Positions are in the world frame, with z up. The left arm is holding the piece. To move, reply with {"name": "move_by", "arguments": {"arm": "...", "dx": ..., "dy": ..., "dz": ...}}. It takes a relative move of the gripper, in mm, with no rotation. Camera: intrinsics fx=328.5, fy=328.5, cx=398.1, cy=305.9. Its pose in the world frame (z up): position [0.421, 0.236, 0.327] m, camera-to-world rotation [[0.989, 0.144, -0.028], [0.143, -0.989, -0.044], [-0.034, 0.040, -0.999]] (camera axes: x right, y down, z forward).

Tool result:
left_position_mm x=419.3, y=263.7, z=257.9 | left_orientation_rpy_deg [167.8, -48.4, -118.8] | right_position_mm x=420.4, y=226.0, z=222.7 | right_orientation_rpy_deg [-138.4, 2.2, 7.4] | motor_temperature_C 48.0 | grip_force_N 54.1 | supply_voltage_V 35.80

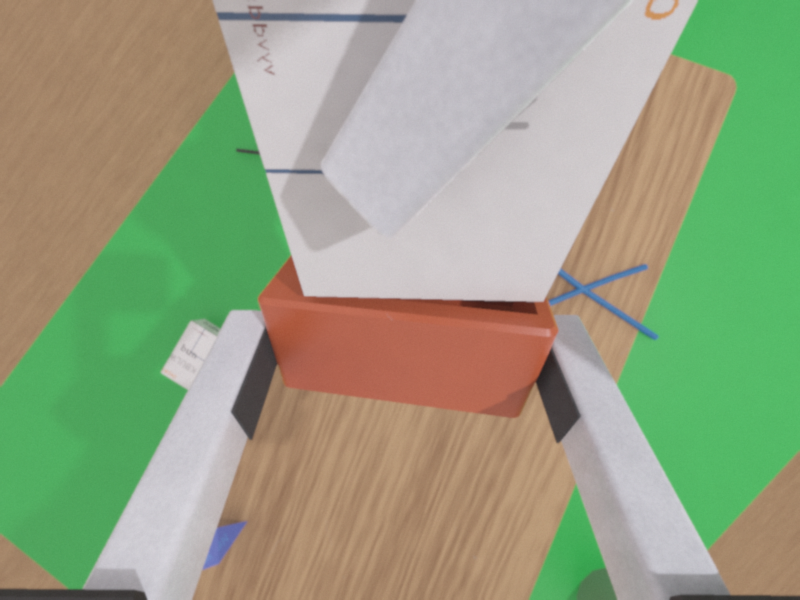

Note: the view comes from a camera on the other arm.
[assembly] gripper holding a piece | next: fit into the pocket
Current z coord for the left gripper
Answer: 257.9 mm
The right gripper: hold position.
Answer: {"name": "move_by", "arguments": {"arm": "right", "dx": 0.0, "dy": 0.0, "dz": 0.0}}
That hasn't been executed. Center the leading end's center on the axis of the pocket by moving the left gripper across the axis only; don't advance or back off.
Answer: {"name": "move_by", "arguments": {"arm": "left", "dx": 0.0, "dy": 1.7, "dz": -2.3}}
